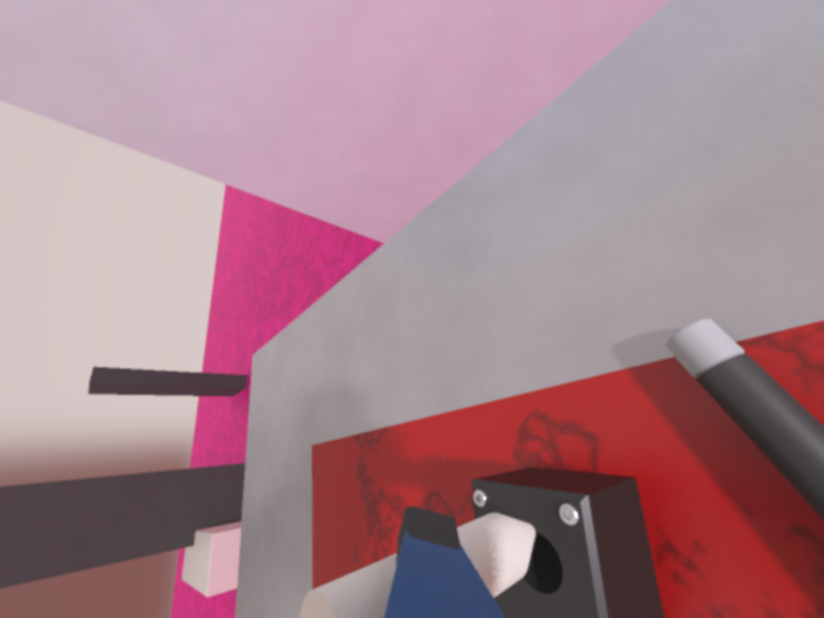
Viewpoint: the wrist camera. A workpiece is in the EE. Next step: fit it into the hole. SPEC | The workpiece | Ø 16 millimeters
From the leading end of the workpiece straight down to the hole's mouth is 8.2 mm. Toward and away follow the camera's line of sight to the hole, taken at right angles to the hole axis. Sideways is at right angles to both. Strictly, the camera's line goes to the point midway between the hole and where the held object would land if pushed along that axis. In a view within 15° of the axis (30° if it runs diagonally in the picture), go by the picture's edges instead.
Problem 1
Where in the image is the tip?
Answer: (529, 530)
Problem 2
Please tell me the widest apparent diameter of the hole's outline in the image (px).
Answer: 68 px
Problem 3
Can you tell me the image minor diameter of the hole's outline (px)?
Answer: 42 px
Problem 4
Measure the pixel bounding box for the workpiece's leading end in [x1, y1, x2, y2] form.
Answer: [523, 523, 535, 538]
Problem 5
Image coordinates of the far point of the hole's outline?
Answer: (518, 569)
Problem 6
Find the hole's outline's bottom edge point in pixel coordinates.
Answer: (552, 593)
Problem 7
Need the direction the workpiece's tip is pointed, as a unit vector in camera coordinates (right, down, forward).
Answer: [0.74, 0.13, 0.66]
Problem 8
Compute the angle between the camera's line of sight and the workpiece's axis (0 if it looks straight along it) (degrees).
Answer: 36.5°
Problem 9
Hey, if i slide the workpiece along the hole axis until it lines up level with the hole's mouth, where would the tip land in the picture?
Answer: (543, 524)
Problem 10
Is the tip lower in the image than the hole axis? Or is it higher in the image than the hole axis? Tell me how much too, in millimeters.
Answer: higher, 7.6 mm
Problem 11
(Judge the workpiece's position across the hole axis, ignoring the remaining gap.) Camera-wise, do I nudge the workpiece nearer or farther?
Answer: farther
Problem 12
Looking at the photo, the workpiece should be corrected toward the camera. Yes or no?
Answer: No
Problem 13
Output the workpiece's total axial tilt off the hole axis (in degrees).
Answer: 3.0°
